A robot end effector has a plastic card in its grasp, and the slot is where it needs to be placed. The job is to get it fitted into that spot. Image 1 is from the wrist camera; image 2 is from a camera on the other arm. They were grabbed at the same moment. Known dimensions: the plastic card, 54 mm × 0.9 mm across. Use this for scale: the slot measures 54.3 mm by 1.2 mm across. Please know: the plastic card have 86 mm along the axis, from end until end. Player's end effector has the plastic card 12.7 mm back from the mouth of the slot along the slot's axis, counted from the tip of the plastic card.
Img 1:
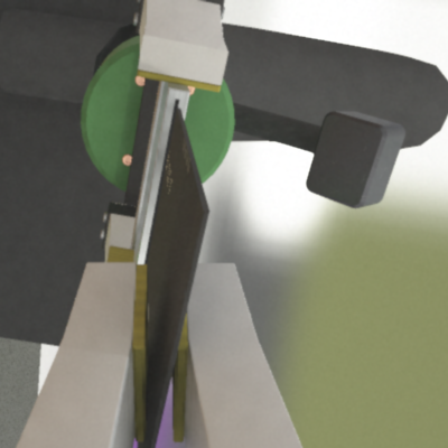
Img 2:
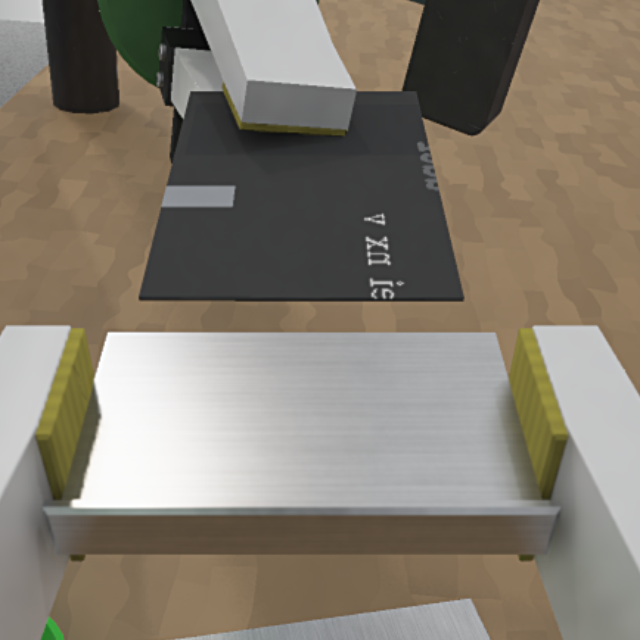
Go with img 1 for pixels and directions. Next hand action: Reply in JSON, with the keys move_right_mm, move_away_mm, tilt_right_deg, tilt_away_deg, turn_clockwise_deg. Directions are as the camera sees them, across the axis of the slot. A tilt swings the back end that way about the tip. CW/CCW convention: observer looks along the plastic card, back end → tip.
{"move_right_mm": 0.0, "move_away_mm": -0.1, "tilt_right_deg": -1, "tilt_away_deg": 0, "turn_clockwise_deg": 0}
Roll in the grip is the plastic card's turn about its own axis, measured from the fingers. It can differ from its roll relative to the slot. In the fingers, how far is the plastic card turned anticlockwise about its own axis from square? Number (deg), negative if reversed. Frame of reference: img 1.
-10
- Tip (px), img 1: (159, 210)
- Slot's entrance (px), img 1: (158, 196)
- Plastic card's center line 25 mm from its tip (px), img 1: (160, 242)
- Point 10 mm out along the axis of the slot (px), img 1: (159, 207)
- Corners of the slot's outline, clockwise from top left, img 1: (174, 102), (179, 103), (145, 279), (141, 278)
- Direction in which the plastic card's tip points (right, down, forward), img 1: [-0.01, -0.46, 0.89]
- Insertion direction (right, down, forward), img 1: [0.00, -0.46, 0.89]
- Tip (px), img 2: (301, 299)
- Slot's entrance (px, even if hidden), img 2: (301, 346)
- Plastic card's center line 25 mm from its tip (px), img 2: (302, 222)
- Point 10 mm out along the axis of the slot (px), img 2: (301, 309)
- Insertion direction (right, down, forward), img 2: [0.00, 0.67, -0.74]
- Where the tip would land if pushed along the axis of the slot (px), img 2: (301, 346)
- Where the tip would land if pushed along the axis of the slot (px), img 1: (158, 196)
